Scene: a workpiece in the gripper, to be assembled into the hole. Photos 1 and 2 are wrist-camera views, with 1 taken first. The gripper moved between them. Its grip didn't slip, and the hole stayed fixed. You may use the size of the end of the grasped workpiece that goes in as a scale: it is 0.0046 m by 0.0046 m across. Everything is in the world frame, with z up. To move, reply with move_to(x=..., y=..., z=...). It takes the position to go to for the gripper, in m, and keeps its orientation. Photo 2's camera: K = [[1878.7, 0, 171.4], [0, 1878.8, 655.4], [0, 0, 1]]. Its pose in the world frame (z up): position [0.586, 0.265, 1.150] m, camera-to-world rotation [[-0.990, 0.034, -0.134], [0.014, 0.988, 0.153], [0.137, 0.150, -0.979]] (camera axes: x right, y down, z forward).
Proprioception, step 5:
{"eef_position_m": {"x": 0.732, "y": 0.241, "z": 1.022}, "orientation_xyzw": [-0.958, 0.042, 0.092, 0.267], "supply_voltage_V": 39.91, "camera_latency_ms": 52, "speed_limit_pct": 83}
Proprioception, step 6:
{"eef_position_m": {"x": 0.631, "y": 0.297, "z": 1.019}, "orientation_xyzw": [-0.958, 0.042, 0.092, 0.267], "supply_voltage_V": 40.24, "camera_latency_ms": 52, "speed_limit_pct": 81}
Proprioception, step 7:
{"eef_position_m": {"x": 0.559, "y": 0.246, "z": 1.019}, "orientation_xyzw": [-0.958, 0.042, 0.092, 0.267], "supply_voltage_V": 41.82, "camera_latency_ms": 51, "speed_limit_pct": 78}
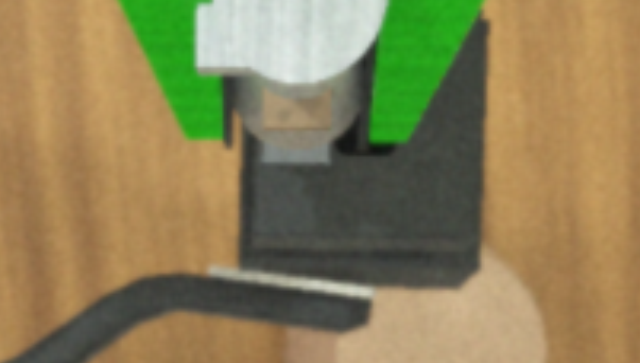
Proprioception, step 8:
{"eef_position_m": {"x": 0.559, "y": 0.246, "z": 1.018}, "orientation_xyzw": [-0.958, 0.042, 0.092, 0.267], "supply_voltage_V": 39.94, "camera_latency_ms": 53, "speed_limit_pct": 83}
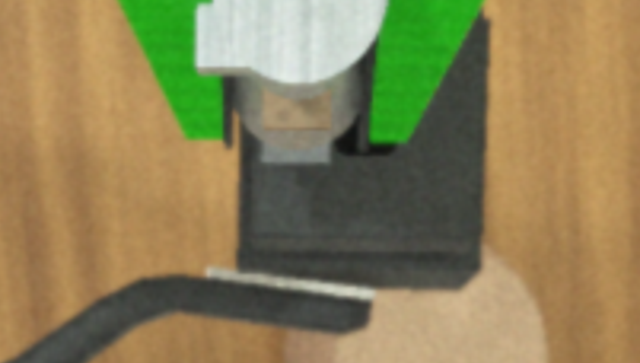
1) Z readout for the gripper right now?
1.018 m

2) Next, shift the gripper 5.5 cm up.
move_to(x=0.559, y=0.246, z=1.073)

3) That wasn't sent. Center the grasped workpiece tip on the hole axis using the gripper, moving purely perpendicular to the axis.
move_to(x=0.553, y=0.245, z=1.019)

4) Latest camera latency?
53 ms

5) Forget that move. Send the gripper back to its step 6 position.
move_to(x=0.631, y=0.297, z=1.019)
